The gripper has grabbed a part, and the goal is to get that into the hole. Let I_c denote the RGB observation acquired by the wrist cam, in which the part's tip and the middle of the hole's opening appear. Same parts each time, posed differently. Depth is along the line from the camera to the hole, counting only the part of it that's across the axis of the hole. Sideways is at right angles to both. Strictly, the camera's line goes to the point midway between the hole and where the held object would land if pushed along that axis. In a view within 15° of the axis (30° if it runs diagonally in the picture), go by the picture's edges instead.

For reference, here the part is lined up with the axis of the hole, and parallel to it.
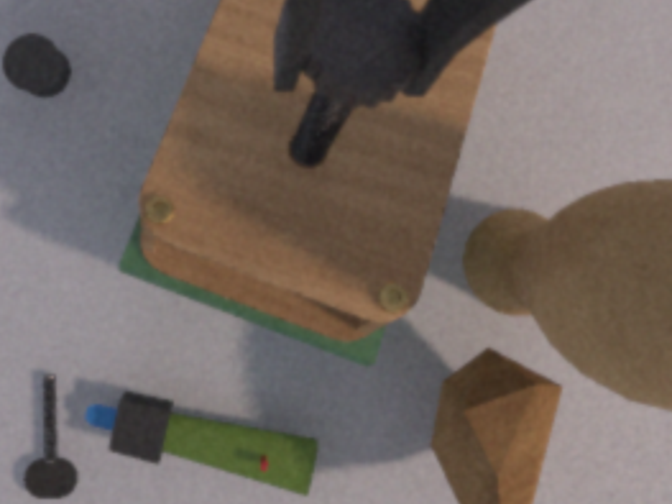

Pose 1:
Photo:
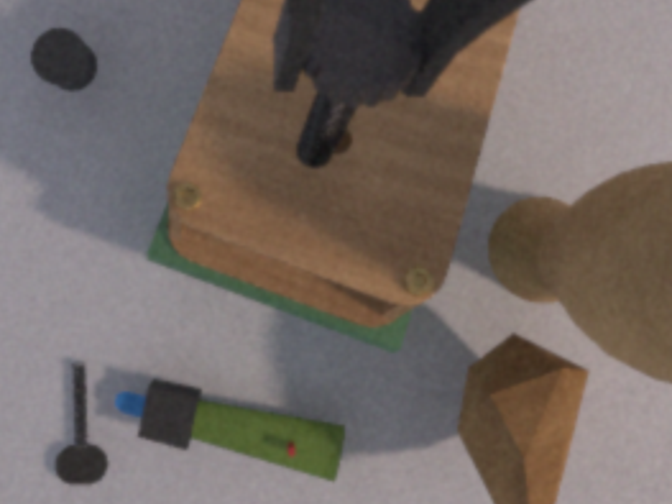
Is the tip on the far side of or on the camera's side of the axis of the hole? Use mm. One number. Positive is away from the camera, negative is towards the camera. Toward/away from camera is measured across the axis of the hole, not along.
-5.7

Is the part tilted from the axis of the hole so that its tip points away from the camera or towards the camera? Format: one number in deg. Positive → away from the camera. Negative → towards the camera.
-1

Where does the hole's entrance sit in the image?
[332, 136]
